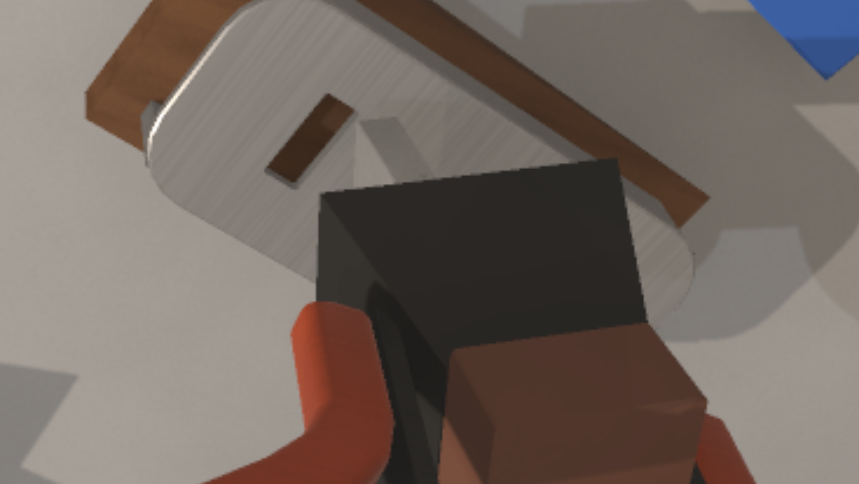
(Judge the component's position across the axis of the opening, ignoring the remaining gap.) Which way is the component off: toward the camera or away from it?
Away from the camera, 2.5 mm.
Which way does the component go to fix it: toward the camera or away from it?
Toward the camera, 2.5 mm.
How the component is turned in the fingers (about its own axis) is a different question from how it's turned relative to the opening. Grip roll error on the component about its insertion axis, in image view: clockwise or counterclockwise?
counterclockwise
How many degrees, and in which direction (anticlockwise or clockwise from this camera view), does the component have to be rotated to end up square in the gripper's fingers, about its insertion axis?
22°, clockwise
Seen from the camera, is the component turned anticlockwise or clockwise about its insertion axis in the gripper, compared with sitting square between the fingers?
Anticlockwise
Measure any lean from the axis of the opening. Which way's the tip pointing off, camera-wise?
Toward the camera.
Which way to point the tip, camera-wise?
Away from the camera.
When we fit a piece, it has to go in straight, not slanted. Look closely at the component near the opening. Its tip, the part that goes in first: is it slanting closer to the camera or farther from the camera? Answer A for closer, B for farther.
A
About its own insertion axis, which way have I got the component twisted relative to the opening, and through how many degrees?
Counterclockwise, through 36 degrees.
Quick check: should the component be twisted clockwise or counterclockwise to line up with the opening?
clockwise
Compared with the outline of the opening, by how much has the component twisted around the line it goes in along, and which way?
Anticlockwise, 36°.
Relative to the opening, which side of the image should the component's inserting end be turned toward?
Right
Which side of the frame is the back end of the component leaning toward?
Right
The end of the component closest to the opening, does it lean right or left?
It leans left.
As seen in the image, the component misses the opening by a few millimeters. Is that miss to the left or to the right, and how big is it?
To the right, 7.1 mm
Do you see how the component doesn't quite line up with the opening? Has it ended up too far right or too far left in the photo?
It's ended up too far right.
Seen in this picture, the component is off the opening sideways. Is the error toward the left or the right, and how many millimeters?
Toward the right, 7.1 mm
